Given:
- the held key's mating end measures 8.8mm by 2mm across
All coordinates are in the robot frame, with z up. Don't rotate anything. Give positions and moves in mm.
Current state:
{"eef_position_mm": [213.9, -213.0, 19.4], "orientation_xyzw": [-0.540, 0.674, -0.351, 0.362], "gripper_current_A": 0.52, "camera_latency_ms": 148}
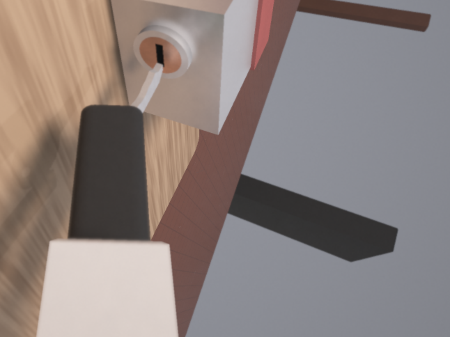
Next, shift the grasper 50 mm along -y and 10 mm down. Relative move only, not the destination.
[0.0, -50.0, -10.0]
